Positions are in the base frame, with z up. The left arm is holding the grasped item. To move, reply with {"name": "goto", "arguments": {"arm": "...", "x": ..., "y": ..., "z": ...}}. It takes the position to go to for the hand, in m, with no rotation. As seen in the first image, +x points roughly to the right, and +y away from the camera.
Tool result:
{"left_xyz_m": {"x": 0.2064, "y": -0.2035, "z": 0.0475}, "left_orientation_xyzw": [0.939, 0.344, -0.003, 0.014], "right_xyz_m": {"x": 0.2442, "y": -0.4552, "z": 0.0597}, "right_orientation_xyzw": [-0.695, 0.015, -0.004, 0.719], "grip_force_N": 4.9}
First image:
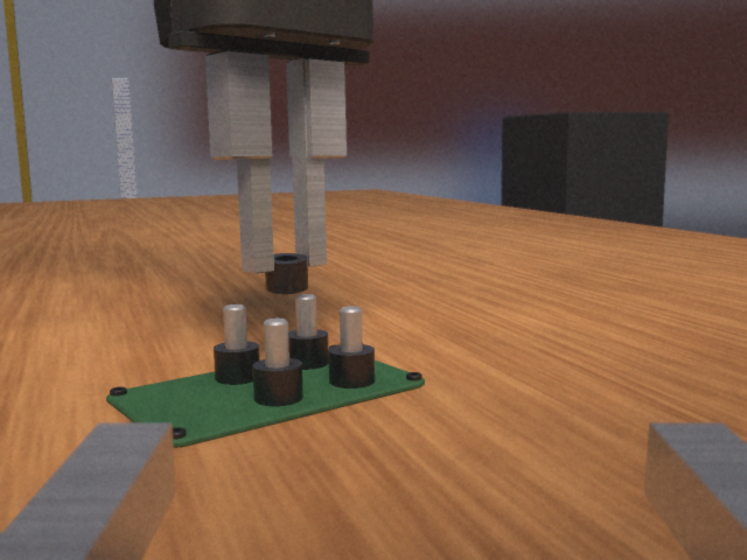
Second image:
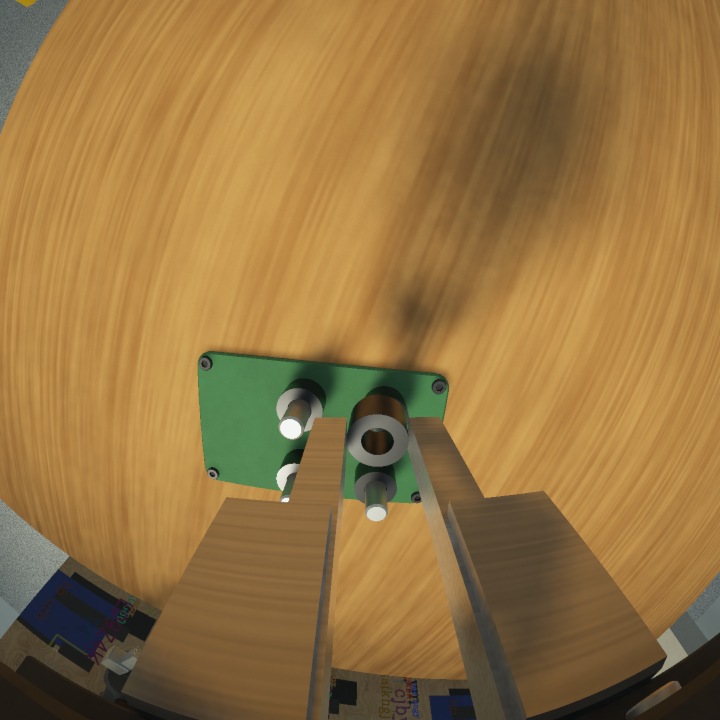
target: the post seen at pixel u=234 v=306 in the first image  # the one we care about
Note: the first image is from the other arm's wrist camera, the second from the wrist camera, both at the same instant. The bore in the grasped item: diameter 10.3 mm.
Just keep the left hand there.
{"name": "goto", "arguments": {"arm": "left", "x": 0.2064, "y": -0.2035, "z": 0.0475}}

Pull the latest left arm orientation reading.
[0.939, 0.344, -0.003, 0.014]
